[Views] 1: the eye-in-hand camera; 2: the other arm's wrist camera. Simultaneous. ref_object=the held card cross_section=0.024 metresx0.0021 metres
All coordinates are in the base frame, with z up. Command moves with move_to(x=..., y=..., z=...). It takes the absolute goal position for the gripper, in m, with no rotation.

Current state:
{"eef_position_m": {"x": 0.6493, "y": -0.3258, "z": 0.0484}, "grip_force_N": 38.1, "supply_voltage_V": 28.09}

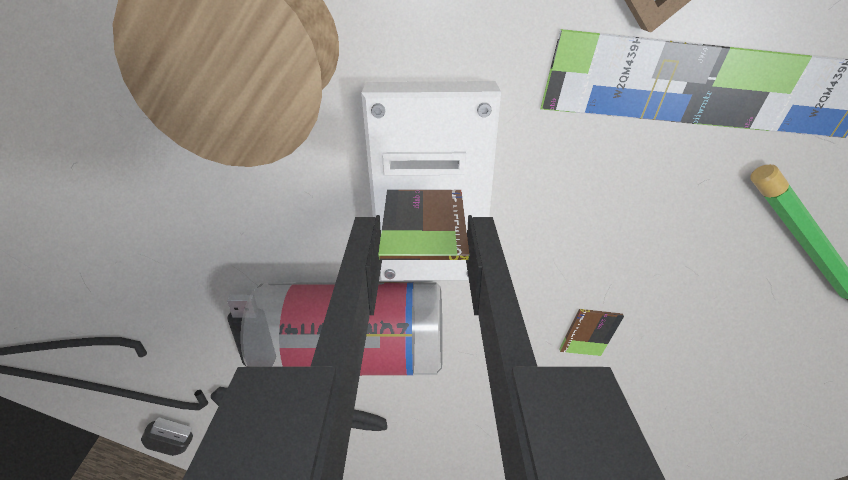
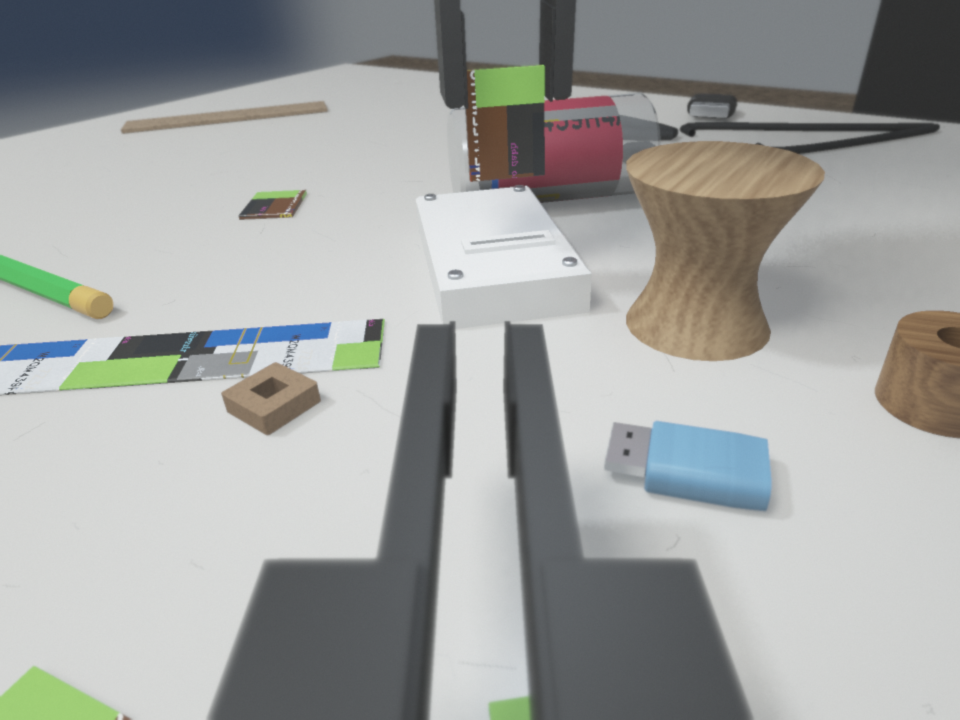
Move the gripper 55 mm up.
move_to(x=0.6493, y=-0.3258, z=0.1034)
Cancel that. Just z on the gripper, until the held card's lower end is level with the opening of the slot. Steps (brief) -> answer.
Now at {"x": 0.6493, "y": -0.3258, "z": 0.0484}
Move by {"x": 0.0000, "y": 0.0000, "z": -0.0206}
x: 0.6493 + 0.0000 = 0.6493
y: -0.3258 + 0.0000 = -0.3258
z: 0.0484 - 0.0206 = 0.0278
So: move_to(x=0.6493, y=-0.3258, z=0.0278)
